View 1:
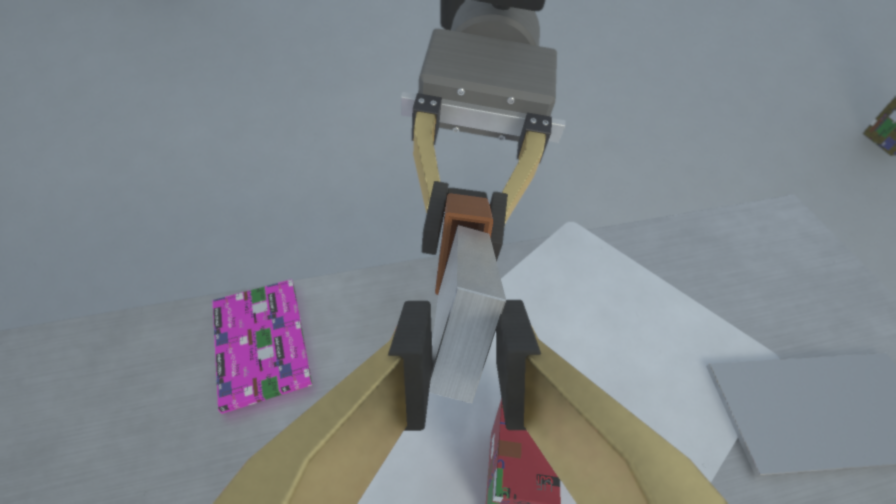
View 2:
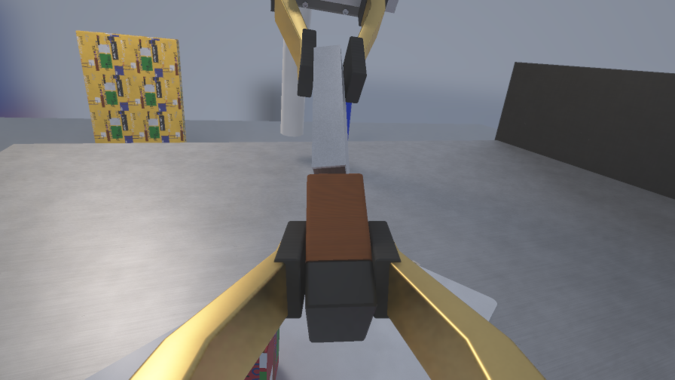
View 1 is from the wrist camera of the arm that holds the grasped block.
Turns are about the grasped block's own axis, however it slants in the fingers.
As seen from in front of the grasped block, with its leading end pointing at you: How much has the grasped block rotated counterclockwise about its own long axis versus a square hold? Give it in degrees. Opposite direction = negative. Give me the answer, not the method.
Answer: 17
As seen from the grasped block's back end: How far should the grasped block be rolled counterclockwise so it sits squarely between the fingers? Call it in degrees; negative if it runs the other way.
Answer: 17
